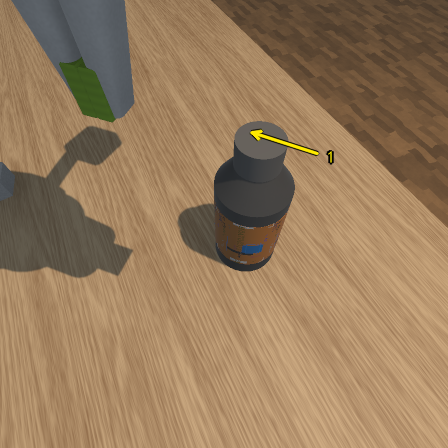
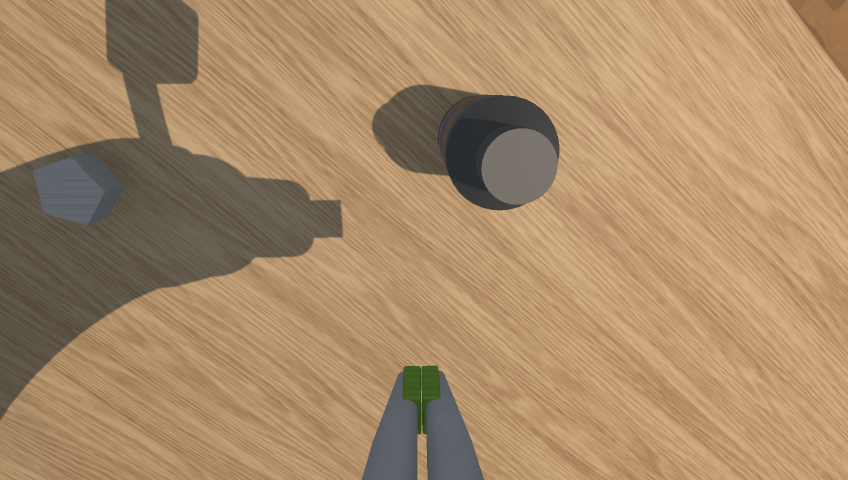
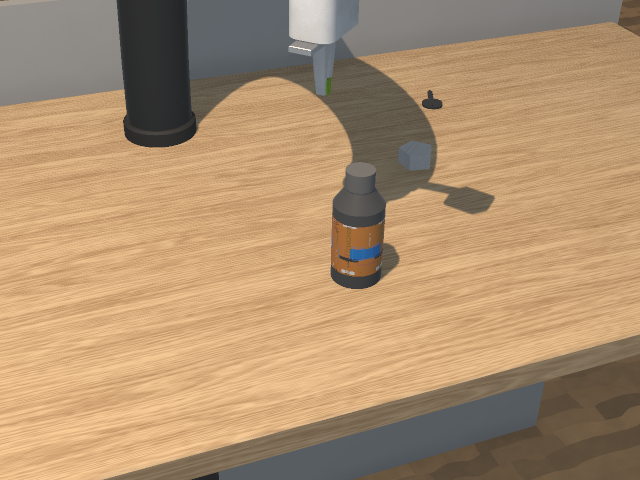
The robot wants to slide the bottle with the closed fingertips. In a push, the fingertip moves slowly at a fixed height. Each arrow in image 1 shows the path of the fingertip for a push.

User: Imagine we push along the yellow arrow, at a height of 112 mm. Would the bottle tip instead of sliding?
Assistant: Yes
